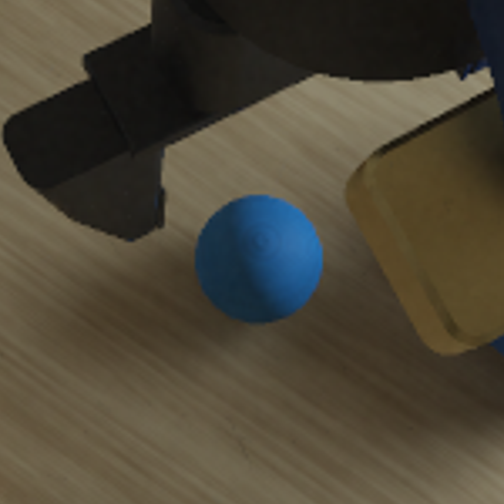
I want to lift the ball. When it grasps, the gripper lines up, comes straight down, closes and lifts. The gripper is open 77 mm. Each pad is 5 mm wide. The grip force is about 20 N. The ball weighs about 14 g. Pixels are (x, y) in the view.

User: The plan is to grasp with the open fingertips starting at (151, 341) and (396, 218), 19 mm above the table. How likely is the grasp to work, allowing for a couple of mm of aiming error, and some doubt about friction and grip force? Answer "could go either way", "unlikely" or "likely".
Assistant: could go either way
